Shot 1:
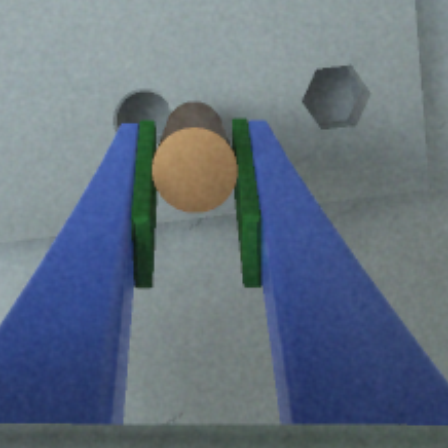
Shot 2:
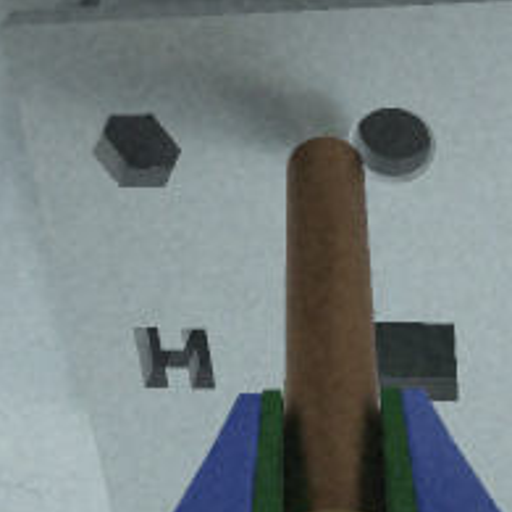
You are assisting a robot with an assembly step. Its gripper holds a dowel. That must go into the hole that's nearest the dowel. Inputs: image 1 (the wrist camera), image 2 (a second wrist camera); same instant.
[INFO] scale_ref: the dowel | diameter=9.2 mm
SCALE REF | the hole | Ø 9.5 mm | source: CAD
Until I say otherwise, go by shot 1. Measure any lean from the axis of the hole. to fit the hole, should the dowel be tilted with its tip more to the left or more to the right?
left
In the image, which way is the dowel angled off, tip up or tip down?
Tip down
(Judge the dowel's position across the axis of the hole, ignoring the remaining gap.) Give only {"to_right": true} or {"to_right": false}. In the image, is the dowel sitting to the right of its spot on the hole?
{"to_right": true}
